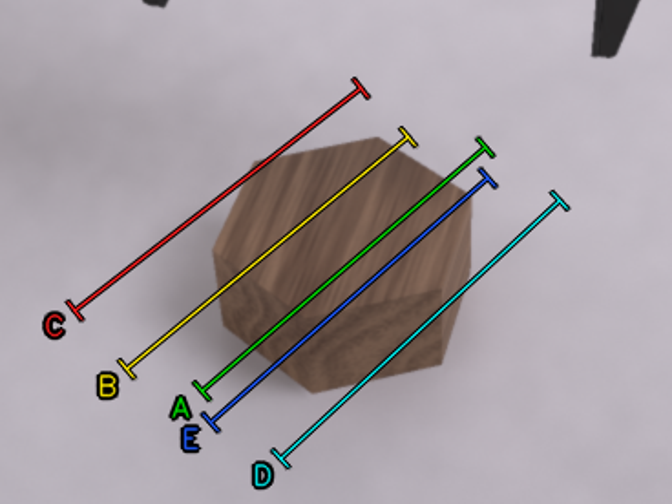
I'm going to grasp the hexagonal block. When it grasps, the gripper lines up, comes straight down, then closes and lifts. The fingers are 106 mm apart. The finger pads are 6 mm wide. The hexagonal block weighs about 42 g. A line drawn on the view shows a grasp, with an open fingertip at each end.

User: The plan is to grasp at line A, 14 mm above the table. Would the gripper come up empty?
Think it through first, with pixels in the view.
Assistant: Open fingertips: [201, 391] and [485, 147]
Way in: clear.
The fingers overlap it by 13 mm from their tips.
Width at the pads: 55 mm
Once gripped, the pads press on it about 5° from head-on.
Weight: about 42 g
Center of mass: [346, 261], 2 mm horizontally from the middle of where it's gripped
The pads can hold that.
Answer: No.
